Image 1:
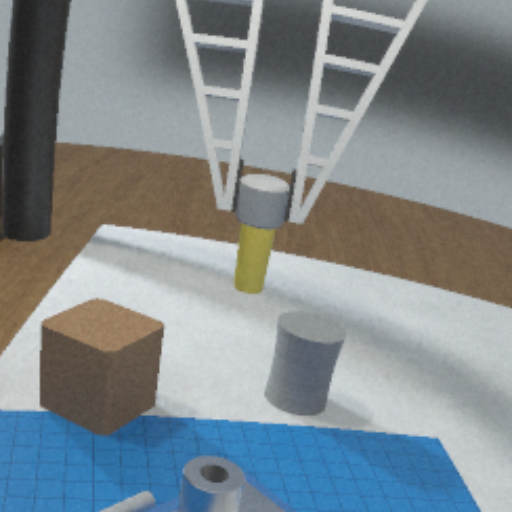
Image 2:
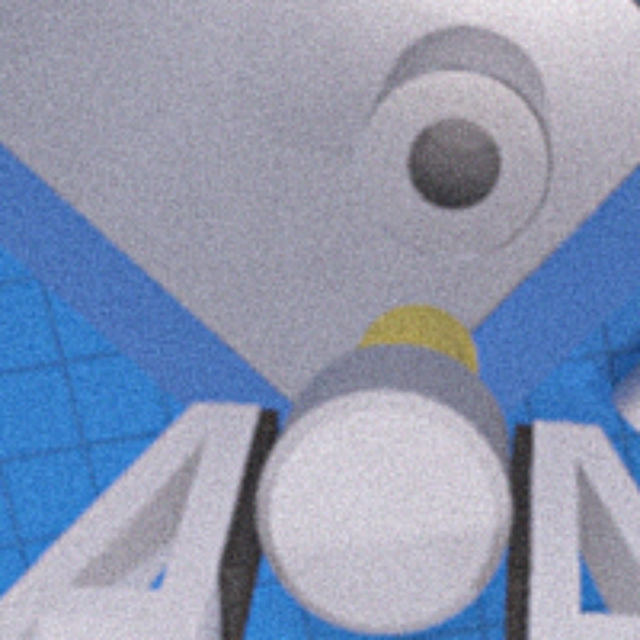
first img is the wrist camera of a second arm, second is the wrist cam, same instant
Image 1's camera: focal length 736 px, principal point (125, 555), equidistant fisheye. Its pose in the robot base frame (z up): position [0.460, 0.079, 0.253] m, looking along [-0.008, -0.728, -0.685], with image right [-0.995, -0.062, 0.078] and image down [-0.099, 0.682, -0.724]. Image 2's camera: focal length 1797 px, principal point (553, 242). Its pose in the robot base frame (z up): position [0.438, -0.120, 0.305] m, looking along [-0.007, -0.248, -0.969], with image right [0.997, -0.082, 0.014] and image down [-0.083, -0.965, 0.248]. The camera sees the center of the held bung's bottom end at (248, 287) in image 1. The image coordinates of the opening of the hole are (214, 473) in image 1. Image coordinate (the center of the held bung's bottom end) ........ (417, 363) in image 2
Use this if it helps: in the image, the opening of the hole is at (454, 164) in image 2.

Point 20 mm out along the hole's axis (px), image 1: (221, 433)
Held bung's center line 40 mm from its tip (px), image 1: (265, 182)
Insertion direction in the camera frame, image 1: [-0.08, 0.72, 0.69]
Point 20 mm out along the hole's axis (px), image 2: (447, 198)
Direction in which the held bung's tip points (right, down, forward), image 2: [-0.02, -0.18, 0.98]
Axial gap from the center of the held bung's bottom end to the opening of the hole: 83.8 mm
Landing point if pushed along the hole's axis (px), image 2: (455, 163)
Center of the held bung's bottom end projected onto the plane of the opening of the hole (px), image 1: (213, 473)
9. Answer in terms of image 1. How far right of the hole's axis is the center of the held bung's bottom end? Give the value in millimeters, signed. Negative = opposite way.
-0.1
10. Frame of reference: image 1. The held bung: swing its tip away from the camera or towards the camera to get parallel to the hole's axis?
Towards
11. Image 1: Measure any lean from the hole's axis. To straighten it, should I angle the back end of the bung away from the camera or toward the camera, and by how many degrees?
Away from the camera, 4.0 degrees
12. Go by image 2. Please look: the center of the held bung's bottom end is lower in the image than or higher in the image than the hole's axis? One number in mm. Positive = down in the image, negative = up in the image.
-0.1
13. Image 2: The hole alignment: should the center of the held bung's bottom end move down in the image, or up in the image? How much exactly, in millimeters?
Down, 0.1 mm
